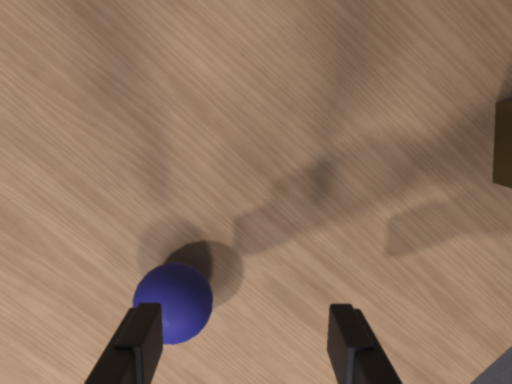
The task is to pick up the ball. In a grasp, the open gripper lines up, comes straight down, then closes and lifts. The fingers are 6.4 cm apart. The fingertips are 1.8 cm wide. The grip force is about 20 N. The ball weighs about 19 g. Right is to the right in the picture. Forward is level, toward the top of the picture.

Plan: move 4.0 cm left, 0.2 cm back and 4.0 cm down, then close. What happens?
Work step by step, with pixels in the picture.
Open fingertips: (98, 286) and (230, 287)
Their height above the table: 2.1 cm
Way in: clear.
The fingers overlap it by 1.8 cm from their tips.
Width at the pads: 3.8 cm
Once gripped, the pads press on it about 10° from head-on.
Weight: about 19 g
Center of mass: (173, 302), 0.9 cm horizontally from the middle of where it's gripped
The pads can hold that.
Answer: It's held firmly, and lifts cleanly.
